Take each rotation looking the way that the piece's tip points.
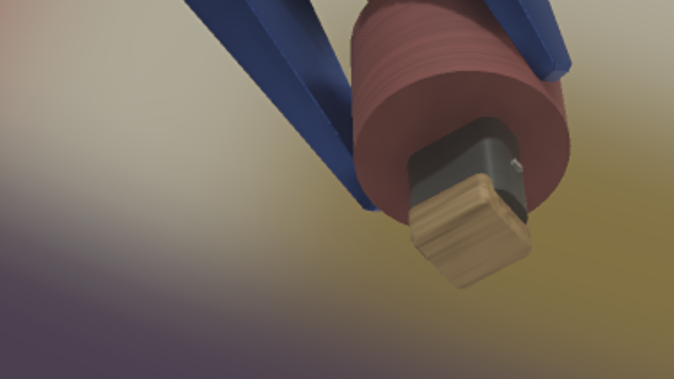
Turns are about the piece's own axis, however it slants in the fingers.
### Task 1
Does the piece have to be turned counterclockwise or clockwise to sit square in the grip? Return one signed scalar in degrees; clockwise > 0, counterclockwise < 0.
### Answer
11

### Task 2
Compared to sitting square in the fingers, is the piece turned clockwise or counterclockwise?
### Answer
Counterclockwise
